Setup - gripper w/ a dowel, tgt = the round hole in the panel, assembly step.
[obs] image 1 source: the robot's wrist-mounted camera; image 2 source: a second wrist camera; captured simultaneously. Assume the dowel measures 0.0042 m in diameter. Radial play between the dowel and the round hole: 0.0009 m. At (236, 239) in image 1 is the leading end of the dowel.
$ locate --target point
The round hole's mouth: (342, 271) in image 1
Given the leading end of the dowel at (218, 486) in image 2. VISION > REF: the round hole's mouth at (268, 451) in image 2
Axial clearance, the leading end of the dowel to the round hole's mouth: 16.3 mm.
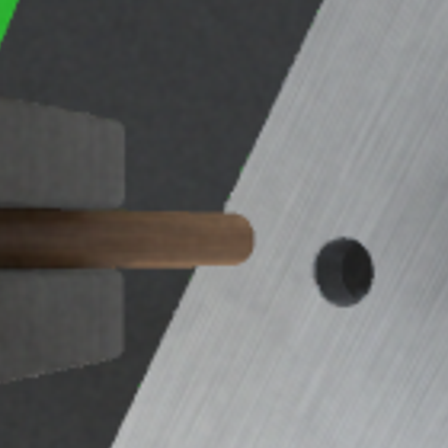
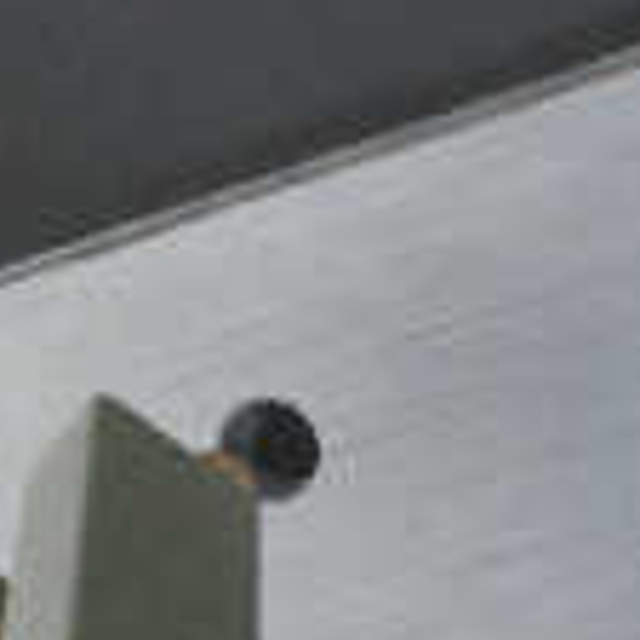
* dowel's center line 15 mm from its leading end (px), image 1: (118, 239)
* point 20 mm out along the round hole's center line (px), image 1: (210, 275)
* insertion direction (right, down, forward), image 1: [0.61, 0.04, 0.79]
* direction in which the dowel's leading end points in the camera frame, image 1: [0.61, 0.04, 0.79]
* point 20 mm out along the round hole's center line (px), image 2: (167, 544)
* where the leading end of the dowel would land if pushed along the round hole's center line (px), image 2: (296, 415)
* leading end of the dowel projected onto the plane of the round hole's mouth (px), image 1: (341, 239)
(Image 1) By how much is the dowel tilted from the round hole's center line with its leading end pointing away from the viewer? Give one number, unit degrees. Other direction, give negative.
0
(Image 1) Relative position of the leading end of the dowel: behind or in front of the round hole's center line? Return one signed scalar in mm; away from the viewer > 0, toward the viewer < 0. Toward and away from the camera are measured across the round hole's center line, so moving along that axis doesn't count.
0
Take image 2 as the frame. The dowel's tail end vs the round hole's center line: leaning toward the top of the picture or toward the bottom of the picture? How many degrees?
Can't tell exactly from this view: probably between 13 deg up and 18 deg down. I'd look again from closer, or from another side.
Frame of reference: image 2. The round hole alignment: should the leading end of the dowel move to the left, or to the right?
left
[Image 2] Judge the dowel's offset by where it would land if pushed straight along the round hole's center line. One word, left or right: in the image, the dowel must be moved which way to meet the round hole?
left
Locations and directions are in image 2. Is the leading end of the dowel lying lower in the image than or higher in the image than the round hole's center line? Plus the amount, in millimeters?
2 mm higher
